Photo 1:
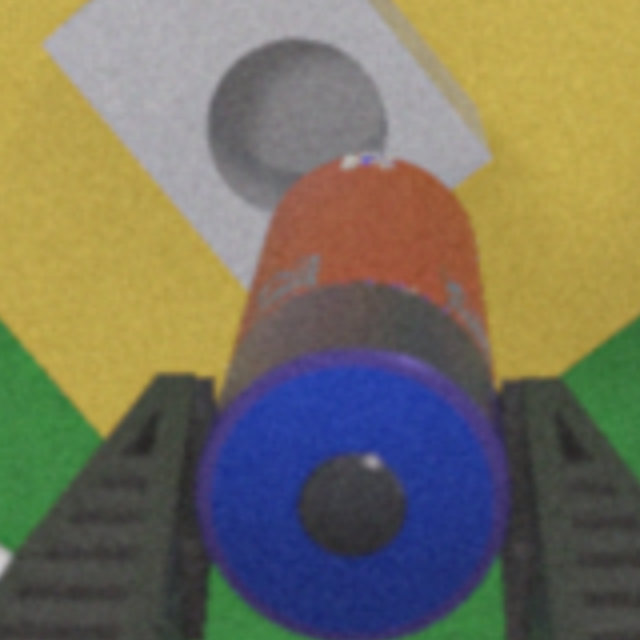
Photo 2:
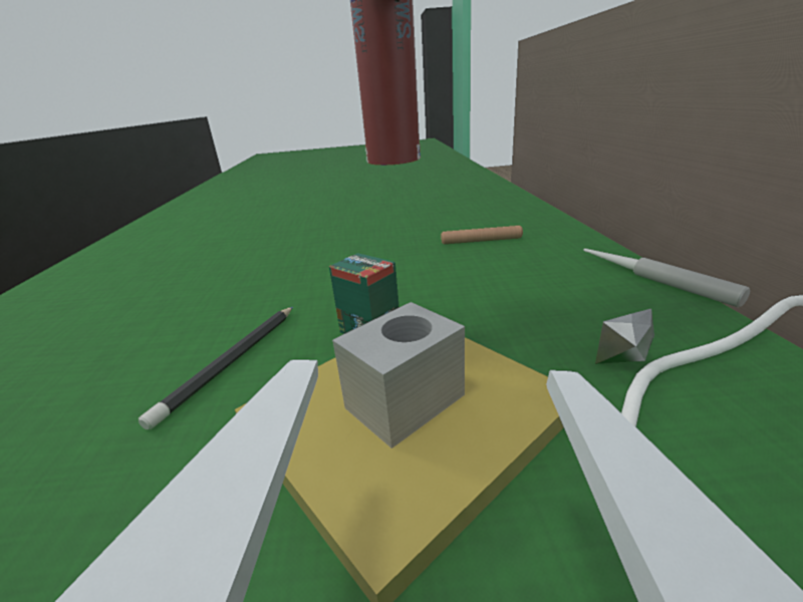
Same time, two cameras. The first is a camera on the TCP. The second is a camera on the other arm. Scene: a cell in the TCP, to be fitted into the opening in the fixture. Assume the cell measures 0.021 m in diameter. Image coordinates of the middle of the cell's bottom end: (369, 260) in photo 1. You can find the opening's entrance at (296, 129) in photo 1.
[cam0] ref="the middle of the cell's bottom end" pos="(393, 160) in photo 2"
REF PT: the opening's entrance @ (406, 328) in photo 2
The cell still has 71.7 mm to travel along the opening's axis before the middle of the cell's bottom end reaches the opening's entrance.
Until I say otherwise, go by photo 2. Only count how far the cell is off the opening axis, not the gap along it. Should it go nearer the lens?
Yes
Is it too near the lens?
No
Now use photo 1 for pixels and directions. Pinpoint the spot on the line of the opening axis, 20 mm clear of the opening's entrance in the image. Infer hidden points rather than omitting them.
(291, 158)
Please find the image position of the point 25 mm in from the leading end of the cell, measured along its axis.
(364, 326)
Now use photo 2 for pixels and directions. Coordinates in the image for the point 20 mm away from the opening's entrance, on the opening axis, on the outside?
(403, 288)
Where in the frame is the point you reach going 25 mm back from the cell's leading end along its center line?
(388, 89)
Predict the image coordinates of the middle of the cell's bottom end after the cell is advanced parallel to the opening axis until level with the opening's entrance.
(406, 318)
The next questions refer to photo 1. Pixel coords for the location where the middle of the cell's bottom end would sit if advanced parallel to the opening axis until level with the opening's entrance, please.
(368, 131)
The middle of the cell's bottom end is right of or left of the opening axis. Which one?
Right
